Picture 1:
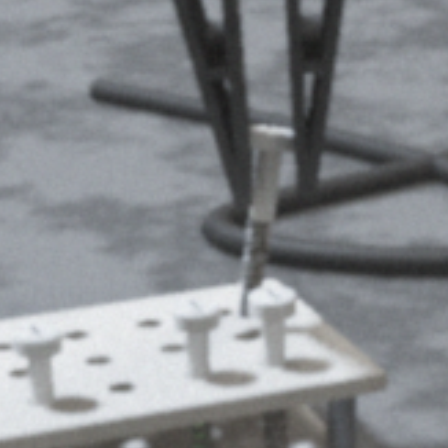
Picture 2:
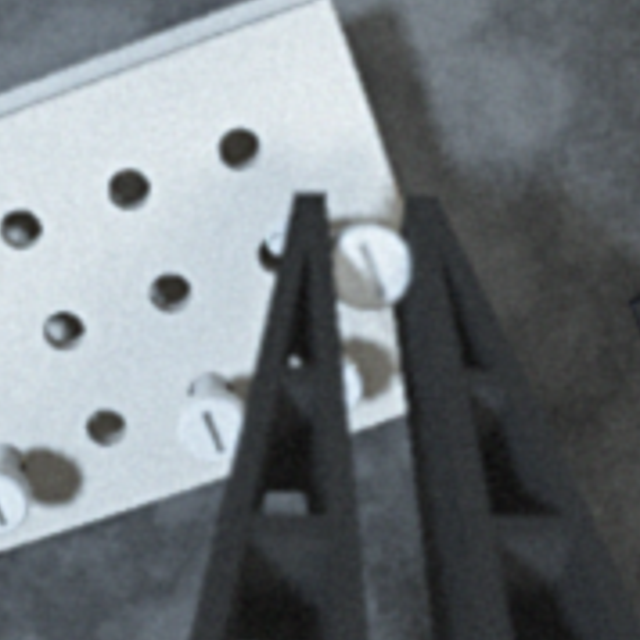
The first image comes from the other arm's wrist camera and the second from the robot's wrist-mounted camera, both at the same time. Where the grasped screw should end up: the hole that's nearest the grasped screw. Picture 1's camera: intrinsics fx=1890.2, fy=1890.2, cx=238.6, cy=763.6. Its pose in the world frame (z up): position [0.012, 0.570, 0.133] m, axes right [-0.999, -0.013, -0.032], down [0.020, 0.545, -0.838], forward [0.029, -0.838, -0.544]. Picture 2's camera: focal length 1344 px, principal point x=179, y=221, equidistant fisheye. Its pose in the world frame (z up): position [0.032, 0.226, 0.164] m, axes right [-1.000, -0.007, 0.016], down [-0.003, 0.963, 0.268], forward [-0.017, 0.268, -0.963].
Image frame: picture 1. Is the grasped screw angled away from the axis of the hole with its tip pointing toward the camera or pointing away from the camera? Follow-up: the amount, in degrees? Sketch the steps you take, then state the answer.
If it were straight, the grasped screw would be seen about 70° from end-on
It's seen about 81° from end-on
Its tail end leans 81 - 70 = 11° away from the camera, so its tip points toward the camera
=> 11 deg toward
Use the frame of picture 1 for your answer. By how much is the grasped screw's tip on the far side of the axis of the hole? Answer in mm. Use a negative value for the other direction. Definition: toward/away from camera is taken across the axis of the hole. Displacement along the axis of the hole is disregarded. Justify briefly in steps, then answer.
Picture 1: tip at x=247, y=317, hole at x=246, y=336
Picture 2: tip at x=283, y=236, hole at x=278, y=254
Let g be the gap along the axis, d the offset away from picture 1's camera, and s the offset to the right in picture 1
s ≈ 0.2 mm
In picture 1 it looks 3.0 mm out along the axis: 0.94 g + 0.35 d = 3.0
In picture 2 it looks -1.7 mm out along the axis: 0.3 g - 0.91 d + 0.27 s = -1.7
Solving: g = 2.2 mm, d = 2.7 mm
=> 2.7
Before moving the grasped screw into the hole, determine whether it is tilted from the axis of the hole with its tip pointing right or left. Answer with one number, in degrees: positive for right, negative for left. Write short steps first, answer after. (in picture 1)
Tip at x=247, y=317
20 mm back along its center line: x=264, y=193
If it were straight, that would be at x=243, y=197
The difference has a component of 21.4 px right
At about 6.21 px/mm, that's 21.4 / 6.21 = 3.4 mm
Its tail end leans asin(3.4 / 20) = 10° that way, so its tip points left
=> -10
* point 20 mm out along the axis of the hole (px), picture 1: x=242, y=216
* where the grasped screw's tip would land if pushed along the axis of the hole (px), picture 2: x=281, y=230
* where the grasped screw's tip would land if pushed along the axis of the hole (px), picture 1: x=247, y=330
